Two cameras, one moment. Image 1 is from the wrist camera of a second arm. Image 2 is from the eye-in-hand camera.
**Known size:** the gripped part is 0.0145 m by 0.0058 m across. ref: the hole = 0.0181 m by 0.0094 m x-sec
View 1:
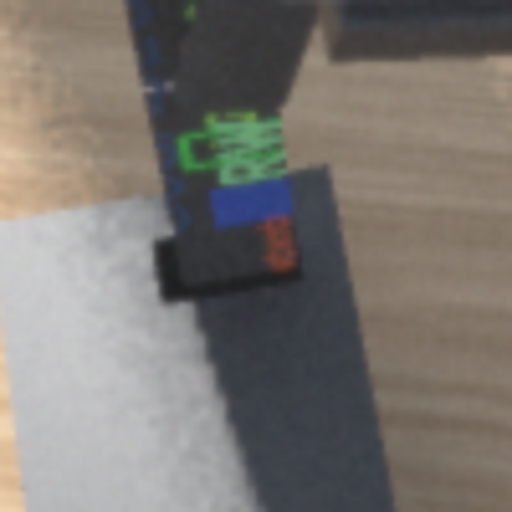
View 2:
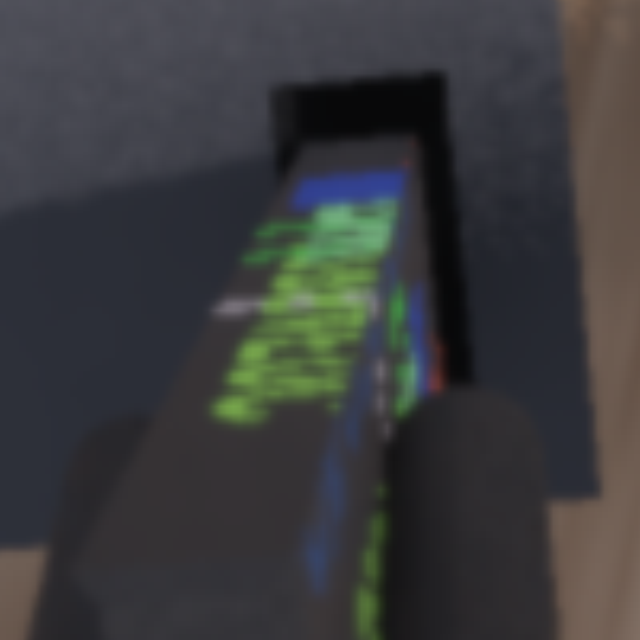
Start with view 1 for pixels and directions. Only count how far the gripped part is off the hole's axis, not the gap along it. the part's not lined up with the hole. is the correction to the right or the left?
to the left
